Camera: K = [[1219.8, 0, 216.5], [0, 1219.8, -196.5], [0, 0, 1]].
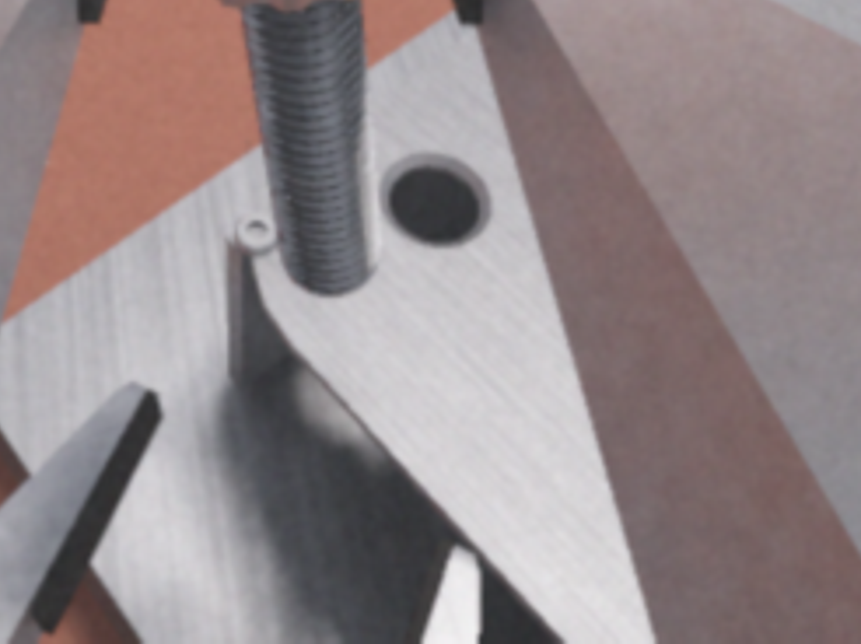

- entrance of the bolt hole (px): (434, 198)
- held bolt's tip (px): (330, 253)
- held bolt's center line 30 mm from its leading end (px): (305, 48)
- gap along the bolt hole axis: 0.0209 m
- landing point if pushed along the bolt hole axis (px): (322, 367)
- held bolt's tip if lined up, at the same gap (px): (451, 82)
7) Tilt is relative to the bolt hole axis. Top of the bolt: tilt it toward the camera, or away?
Away
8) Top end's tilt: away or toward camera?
toward
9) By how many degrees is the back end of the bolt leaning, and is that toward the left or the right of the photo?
6°, toward the left.
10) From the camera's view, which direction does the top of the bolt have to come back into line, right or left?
Right
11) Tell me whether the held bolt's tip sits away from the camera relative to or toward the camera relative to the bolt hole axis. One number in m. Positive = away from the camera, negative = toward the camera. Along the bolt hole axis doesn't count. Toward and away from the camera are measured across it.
-0.0236
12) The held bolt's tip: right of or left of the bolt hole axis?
left
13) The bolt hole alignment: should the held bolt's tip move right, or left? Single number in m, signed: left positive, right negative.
-0.0104
